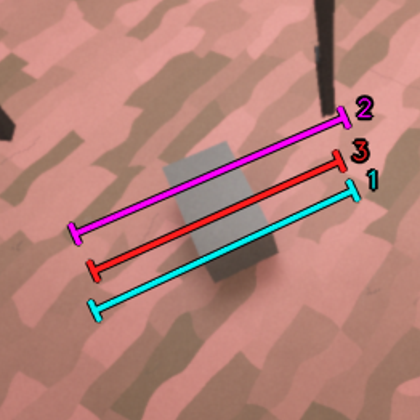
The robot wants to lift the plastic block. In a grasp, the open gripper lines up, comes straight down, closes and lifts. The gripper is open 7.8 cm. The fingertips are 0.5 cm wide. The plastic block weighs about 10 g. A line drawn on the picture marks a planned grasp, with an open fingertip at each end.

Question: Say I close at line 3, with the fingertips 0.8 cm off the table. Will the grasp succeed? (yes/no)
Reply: yes
